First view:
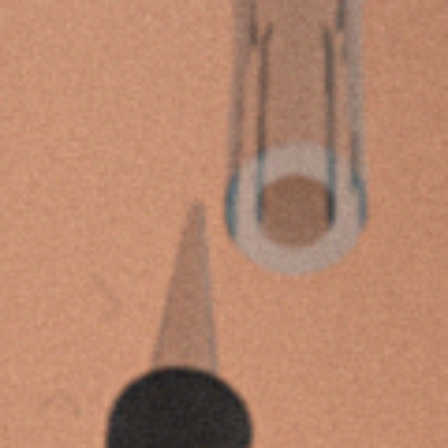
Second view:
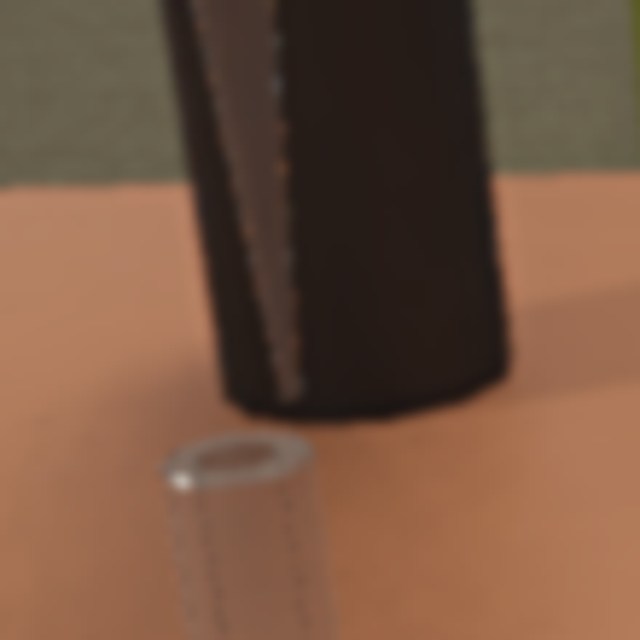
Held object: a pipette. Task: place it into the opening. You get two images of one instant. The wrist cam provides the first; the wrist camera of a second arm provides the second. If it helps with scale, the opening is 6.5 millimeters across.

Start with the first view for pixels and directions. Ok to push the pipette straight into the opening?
No. Move the pipette 7.9 mm right and 3.4 mm away from the camera. Then guide it straight in.
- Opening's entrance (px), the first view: (295, 211)
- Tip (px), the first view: (196, 207)
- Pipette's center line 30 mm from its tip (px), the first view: (181, 412)
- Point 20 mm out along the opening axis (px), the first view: (294, 338)
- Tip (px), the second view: (291, 396)
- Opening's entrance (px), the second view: (236, 456)
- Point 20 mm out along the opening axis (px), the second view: (197, 204)
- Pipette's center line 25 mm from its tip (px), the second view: (242, 64)
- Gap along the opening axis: 6.5 mm
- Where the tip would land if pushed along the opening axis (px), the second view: (303, 477)
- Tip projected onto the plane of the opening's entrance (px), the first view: (199, 168)

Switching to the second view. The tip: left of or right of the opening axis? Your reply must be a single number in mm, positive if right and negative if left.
+4.8

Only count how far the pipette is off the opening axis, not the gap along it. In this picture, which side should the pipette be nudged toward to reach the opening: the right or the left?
It should be nudged toward the left.
